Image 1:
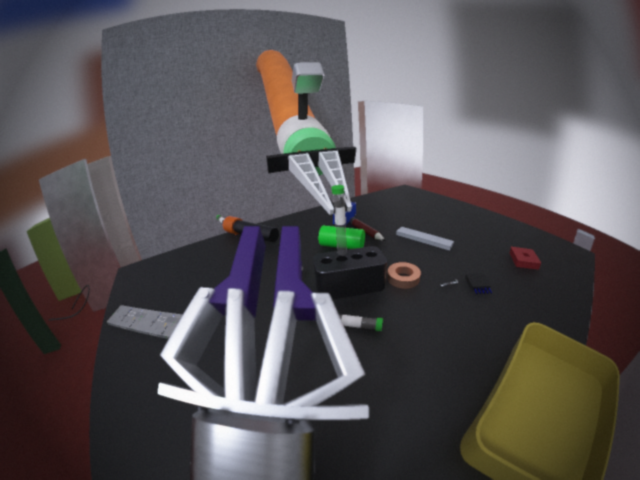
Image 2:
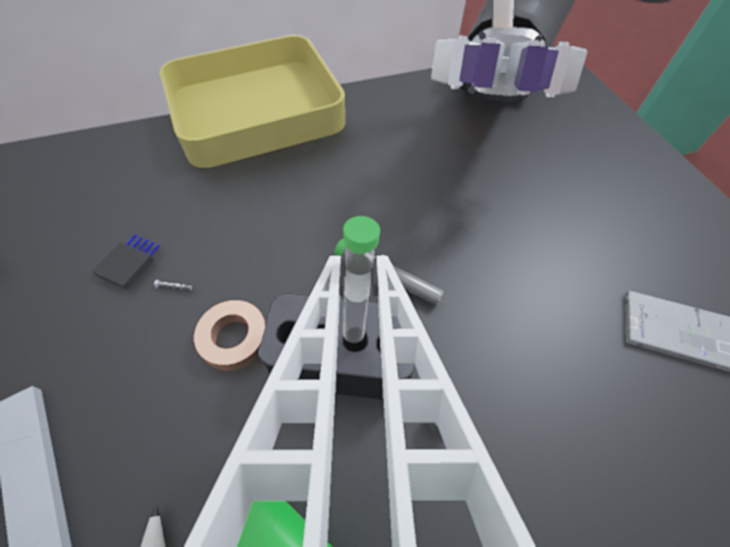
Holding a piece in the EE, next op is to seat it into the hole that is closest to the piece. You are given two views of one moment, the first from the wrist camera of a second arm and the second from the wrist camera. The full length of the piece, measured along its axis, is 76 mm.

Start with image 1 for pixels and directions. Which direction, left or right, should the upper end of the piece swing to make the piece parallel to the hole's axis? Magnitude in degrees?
right, 1.3°

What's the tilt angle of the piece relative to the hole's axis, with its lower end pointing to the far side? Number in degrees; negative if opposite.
4.9

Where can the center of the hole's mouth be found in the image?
[341, 258]

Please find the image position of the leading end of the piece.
[342, 252]

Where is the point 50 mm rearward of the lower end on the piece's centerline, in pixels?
[339, 211]

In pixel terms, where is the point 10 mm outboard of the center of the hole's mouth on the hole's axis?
[341, 250]

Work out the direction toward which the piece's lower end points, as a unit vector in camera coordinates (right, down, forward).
[0.10, 0.85, 0.52]

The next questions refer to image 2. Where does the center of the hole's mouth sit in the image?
[355, 339]

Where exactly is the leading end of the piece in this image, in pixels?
[353, 333]

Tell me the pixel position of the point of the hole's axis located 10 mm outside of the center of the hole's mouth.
[355, 331]

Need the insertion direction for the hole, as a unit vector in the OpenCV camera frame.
[0.00, 0.55, 0.84]

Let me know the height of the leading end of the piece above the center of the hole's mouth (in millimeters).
7 mm

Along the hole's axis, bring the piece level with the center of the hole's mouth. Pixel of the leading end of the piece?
[353, 339]

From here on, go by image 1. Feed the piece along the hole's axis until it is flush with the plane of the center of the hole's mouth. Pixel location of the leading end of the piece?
[342, 258]
